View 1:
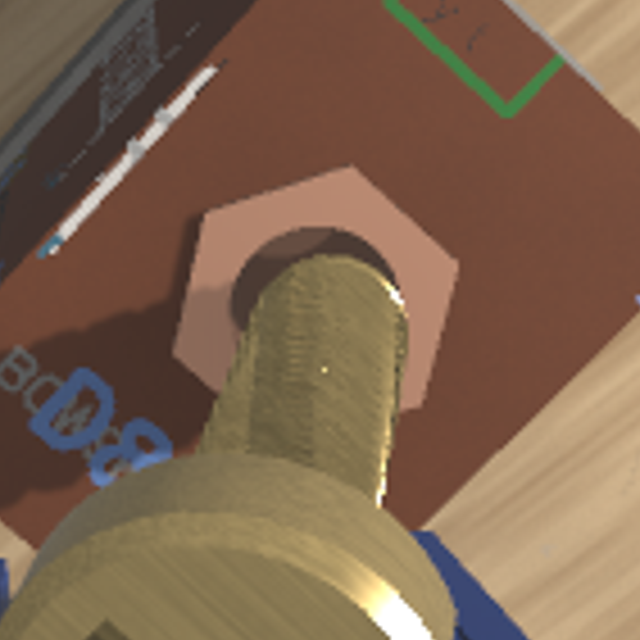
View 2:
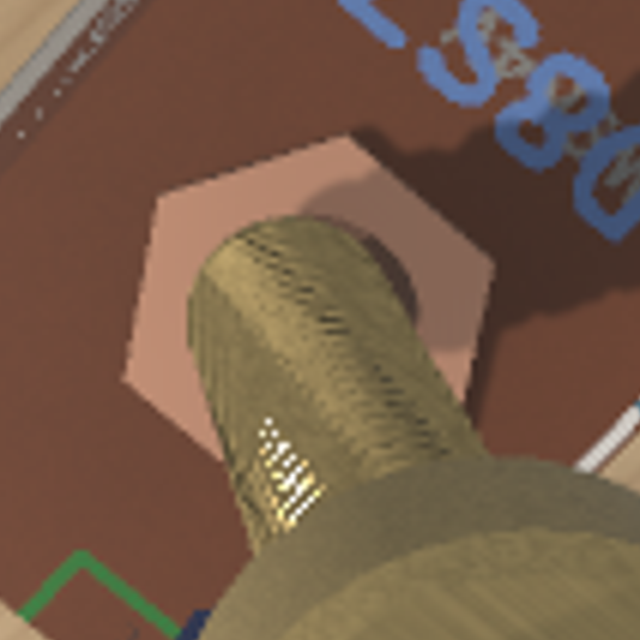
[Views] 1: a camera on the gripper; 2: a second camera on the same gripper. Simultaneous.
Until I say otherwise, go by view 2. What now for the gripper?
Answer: Swing the gripped part's tail end 9° to the left, pivoting on its leading end. Move the gripped part 1.7 mm to the right and 1.2 mm further from the camera. Then slide it straight in.
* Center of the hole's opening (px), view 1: (314, 310)
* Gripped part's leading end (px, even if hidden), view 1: (330, 329)
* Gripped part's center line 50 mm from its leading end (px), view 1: (282, 499)
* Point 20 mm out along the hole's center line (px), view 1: (331, 366)
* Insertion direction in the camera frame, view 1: [0.04, -0.34, 0.94]
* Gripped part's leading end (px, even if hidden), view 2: (286, 313)
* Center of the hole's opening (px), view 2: (307, 323)
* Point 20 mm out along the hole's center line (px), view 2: (296, 400)
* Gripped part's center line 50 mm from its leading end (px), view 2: (380, 527)
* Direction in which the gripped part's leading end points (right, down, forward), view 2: [-0.12, -0.33, 0.93]
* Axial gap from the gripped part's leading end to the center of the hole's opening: 2.2 mm
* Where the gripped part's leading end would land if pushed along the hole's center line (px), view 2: (288, 305)
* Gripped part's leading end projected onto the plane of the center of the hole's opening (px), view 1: (328, 323)
